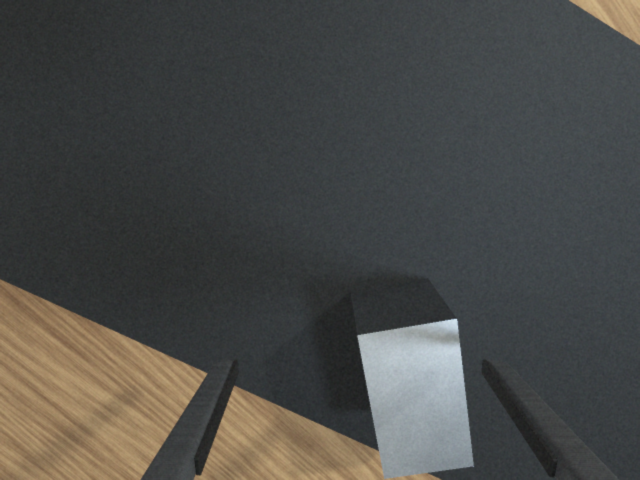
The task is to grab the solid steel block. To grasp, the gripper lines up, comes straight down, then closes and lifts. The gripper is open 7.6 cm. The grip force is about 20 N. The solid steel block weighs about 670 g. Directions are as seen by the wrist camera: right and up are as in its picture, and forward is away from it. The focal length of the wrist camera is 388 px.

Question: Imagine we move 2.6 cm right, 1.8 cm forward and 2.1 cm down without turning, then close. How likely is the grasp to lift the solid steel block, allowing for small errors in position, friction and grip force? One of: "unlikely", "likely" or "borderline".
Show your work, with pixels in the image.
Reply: Open fingertips: (320, 407) and (532, 407)
Their height above the table: 4.2 cm
Way in: clear.
Between the pads: nothing. They close 0.2 cm short of it.
Answer: unlikely

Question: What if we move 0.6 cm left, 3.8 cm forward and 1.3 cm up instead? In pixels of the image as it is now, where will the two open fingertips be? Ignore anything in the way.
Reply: (243, 304) and (427, 304)

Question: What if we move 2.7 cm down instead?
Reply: (238, 450) and (481, 451)
